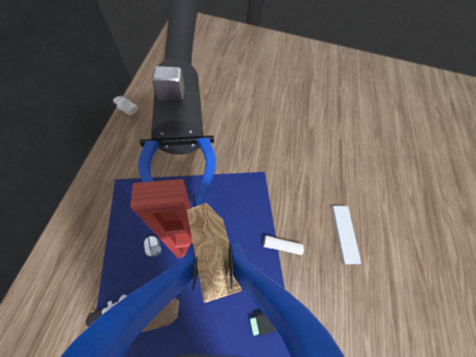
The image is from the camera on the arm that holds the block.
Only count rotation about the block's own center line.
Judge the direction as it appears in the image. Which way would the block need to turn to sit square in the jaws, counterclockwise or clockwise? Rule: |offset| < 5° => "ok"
Clockwise
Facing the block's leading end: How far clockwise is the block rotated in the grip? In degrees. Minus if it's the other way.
+16
